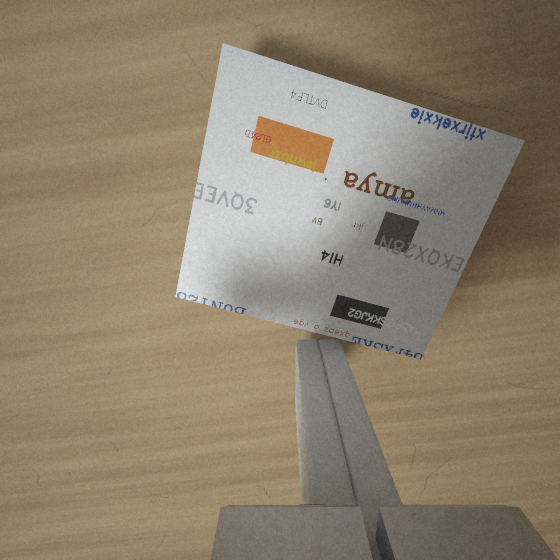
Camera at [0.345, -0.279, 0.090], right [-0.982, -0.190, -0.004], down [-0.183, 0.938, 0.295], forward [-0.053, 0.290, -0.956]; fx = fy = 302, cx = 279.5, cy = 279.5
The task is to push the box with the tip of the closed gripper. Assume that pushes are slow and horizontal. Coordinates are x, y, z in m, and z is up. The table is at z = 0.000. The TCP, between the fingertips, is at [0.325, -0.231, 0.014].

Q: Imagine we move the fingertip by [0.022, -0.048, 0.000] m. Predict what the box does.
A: It slides, and turns clockwise by about 20° (seen from above).

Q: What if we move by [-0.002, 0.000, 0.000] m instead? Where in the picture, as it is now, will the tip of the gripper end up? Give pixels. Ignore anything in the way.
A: [324, 371]

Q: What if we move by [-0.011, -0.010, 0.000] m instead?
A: [361, 347]
